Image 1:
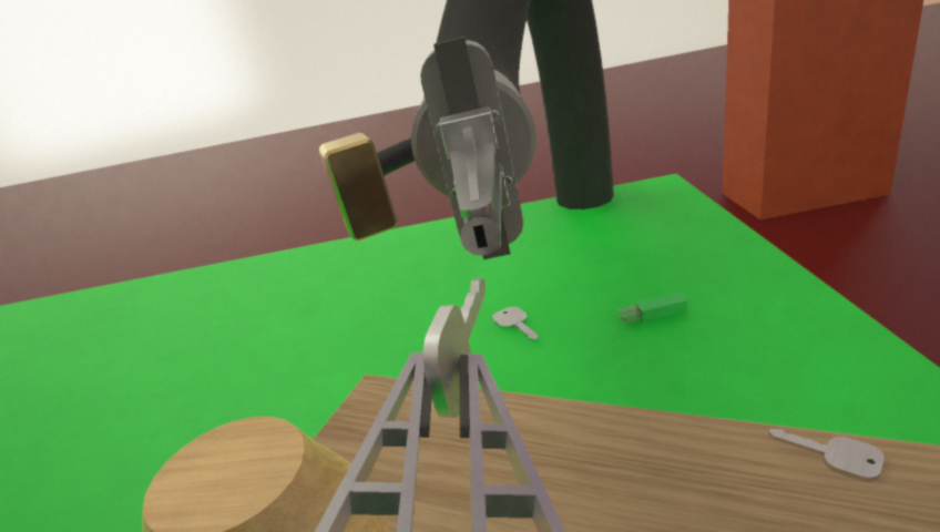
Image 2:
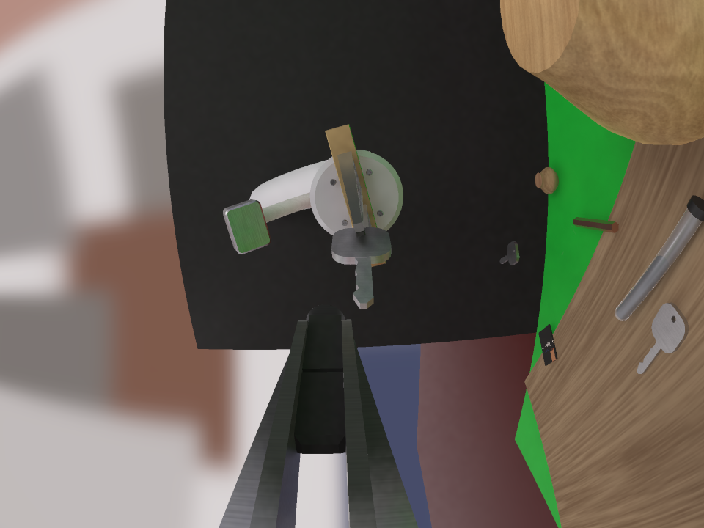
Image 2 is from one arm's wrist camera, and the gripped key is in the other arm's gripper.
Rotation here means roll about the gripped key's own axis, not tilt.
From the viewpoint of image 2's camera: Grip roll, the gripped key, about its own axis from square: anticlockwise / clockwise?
clockwise
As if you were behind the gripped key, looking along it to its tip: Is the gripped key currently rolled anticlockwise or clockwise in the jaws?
anticlockwise
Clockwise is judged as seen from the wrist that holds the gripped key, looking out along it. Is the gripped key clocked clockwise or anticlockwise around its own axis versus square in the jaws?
anticlockwise
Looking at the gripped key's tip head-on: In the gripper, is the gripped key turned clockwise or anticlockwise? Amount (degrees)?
14° clockwise
